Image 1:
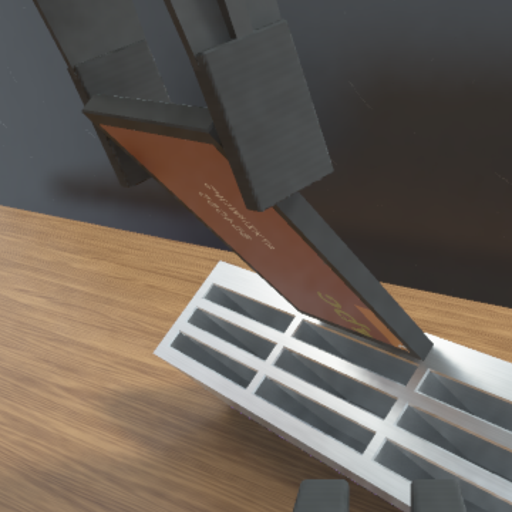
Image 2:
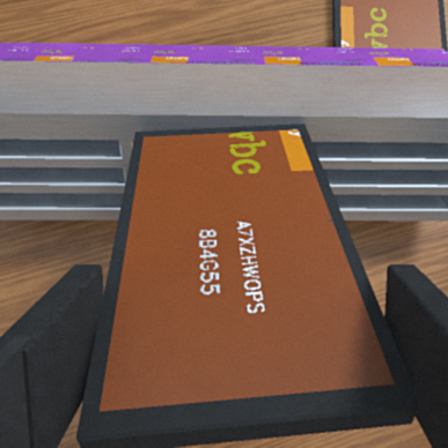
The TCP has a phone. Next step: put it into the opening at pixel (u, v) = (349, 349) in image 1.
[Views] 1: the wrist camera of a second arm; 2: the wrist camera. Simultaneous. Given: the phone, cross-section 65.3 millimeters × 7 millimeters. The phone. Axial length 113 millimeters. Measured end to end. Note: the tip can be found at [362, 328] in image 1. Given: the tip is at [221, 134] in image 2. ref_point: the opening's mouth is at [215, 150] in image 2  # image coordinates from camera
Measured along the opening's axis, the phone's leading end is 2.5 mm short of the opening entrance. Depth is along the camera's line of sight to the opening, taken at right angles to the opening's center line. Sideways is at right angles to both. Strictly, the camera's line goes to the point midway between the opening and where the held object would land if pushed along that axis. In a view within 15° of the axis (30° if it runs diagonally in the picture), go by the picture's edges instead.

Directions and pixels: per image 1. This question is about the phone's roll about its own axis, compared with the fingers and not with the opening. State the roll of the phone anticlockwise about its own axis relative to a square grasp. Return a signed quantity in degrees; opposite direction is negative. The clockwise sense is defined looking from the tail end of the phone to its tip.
0.0
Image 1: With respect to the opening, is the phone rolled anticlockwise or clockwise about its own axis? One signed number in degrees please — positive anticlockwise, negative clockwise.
1.3
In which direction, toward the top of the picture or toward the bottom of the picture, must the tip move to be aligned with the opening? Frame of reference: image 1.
Down
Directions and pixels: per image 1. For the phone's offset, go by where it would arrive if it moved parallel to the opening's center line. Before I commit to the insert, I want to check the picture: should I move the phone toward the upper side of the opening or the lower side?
Move it toward the lower side in the picture.
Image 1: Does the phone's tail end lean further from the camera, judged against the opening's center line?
No
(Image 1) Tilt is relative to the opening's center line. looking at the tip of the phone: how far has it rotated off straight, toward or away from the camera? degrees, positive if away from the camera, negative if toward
+4.1°
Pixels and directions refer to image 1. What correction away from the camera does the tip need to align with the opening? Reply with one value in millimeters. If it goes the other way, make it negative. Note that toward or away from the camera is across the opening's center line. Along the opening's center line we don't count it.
0.3
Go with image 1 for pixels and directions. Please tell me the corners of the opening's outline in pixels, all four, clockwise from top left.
[302, 319], [417, 365], [404, 385], [291, 336]
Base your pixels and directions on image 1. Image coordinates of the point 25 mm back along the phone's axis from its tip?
[326, 291]
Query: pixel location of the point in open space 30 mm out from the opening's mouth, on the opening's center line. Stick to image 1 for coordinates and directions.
[300, 305]
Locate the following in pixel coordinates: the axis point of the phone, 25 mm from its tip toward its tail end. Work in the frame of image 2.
[225, 171]
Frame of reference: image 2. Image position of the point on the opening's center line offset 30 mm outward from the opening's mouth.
[213, 195]
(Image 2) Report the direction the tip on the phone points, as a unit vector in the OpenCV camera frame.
[-0.09, -0.58, 0.81]
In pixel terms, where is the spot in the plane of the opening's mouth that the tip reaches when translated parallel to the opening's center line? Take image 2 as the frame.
[221, 131]
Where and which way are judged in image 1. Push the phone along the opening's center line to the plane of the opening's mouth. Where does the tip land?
[366, 331]
